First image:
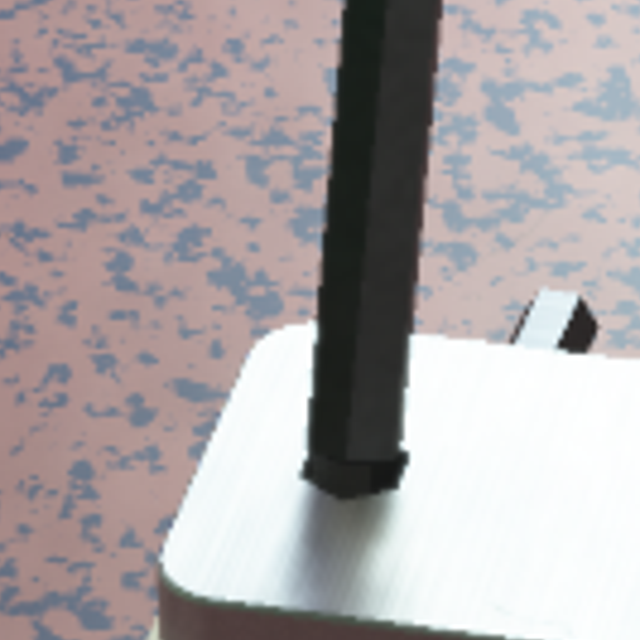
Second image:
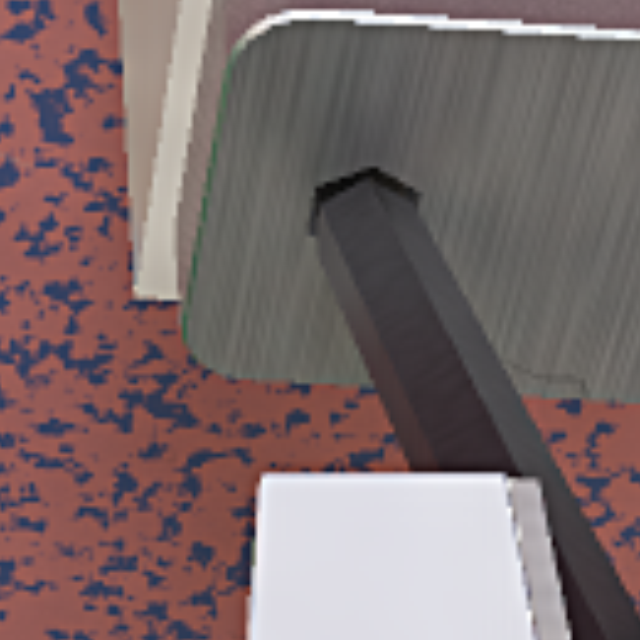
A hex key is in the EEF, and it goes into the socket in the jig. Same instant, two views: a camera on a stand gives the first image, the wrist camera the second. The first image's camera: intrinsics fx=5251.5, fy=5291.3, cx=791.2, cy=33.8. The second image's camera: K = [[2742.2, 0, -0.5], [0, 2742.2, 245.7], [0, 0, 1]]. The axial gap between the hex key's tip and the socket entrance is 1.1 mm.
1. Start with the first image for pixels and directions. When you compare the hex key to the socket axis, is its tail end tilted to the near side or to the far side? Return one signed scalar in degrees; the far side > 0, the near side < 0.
19

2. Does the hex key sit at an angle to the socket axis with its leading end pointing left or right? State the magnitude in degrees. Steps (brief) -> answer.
Leading end at (353, 452)
20 mm back along its center line: (381, 132)
If it were straight, that would be at (346, 177)
The difference has a component of 37.4 px right
At about 16.87 px/mm, that's 37.4 / 16.87 = 2.2 mm
Its tail end leans asin(2.2 / 20) = 6° that way, so its leading end points left
Final answer: Left, 6 degrees

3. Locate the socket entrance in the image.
(355, 465)

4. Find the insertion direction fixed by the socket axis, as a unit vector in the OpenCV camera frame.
[-0.02, 0.84, 0.54]

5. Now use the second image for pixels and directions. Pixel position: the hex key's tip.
(364, 226)

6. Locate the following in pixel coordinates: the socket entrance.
(363, 213)

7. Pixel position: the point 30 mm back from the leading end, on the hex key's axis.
(472, 447)

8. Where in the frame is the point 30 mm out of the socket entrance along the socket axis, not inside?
(422, 596)

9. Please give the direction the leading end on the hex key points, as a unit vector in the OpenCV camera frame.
[-0.05, -0.36, 0.93]

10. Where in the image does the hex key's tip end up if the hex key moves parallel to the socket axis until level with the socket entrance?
(362, 214)

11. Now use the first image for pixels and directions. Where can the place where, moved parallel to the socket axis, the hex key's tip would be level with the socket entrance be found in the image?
(353, 466)

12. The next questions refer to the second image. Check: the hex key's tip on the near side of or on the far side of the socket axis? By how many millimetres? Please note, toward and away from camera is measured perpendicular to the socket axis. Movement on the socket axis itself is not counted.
Far side, 0.1 mm
